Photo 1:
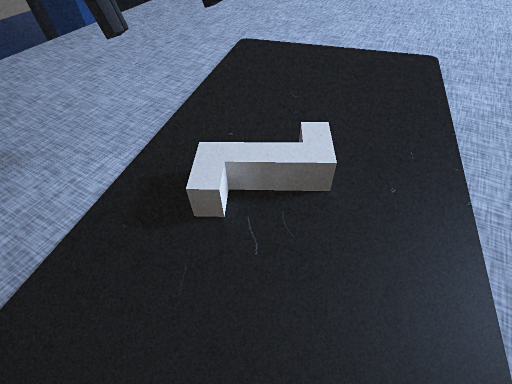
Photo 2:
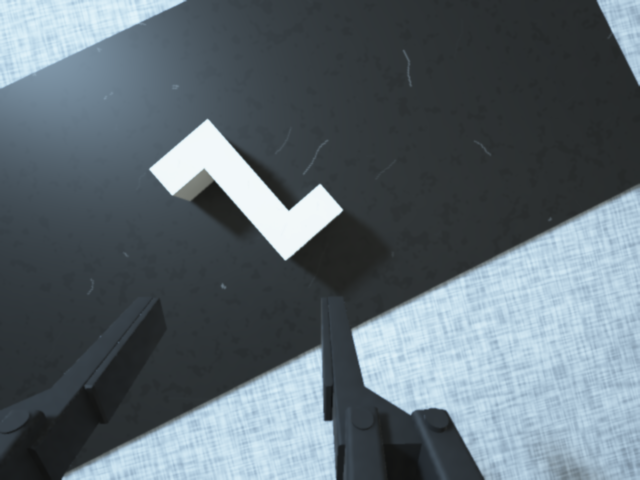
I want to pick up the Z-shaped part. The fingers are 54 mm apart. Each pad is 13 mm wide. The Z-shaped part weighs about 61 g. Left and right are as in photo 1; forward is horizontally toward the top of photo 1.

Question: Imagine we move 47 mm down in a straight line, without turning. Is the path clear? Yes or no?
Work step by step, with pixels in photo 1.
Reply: Path of the gripper's tip: [171, 17] to [189, 97]
Height above the table: 96 mm to 49 mm
Nothing is in the way.
Answer: Yes
